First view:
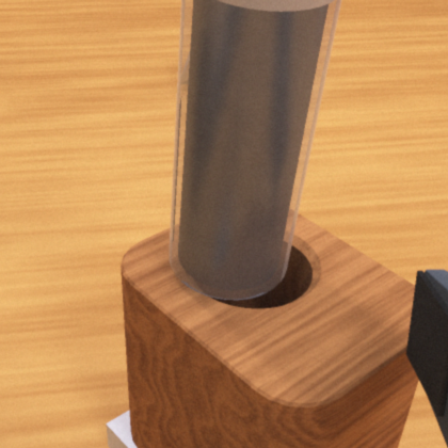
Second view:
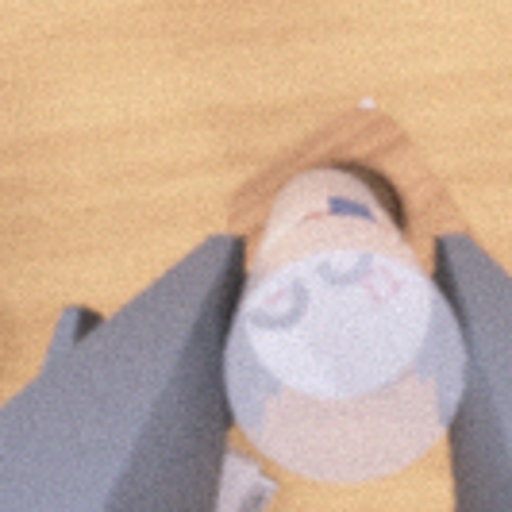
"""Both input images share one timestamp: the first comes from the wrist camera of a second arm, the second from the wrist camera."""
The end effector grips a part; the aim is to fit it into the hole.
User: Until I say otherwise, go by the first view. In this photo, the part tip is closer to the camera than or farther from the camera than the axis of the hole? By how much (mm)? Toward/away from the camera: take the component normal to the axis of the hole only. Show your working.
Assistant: Tip at (227, 261), hole at (252, 263)
Gap along the axis ≈ 1.1 mm
Pushed straight in, it lands at (227, 265)
Its miss has a component of 4.2 px closer to the camera
Scale that way ≈ 2.91 px/mm
Offset = 4.2 / 2.91 = 1.4 mm
So: Closer, 1.4 mm
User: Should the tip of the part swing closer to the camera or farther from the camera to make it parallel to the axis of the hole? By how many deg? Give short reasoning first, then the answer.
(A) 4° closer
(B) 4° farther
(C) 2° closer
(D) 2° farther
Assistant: Tip at (227, 261)
50 mm back along its center line: (256, 33)
If it were straight, that would be at (241, 23)
The difference has a component of 8.6 px closer to the camera
At about 2.25 px/mm, that's 8.6 / 2.25 = 3.8 mm
Its rear end leans asin(3.8 / 50) = 4° that way, so its tip points farther from the camera
So: A
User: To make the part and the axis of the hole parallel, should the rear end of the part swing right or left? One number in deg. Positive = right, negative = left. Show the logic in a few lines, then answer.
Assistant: Tip at (227, 261)
50 mm back along its center line: (256, 33)
If it were straight, that would be at (241, 23)
The difference has a component of 15.8 px right
At about 6.1 px/mm, that's 15.8 / 6.1 = 2.6 mm
Its rear end leans asin(2.6 / 50) = 3° that way, so its tip points left
So: -3
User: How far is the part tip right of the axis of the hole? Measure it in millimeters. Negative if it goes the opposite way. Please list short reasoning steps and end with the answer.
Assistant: Tip at (227, 261), hole at (252, 263)
Gap along the axis ≈ 1.1 mm
Pushed straight in, it lands at (227, 265)
Its miss has a component of 24.6 px left
Scale that way ≈ 4.74 px/mm
Offset = 24.6 / 4.74 = 5.2 mm
So: -5.2
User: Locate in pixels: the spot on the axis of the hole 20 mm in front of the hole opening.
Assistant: (259, 181)
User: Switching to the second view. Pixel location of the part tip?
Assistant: (325, 224)
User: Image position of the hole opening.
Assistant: (349, 221)
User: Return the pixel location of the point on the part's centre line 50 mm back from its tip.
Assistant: (330, 260)
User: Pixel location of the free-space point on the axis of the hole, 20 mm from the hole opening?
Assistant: (349, 225)
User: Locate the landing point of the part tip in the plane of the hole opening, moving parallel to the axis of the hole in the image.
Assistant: (325, 223)
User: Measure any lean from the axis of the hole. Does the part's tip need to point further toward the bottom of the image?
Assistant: Yes
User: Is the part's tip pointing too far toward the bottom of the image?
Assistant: No
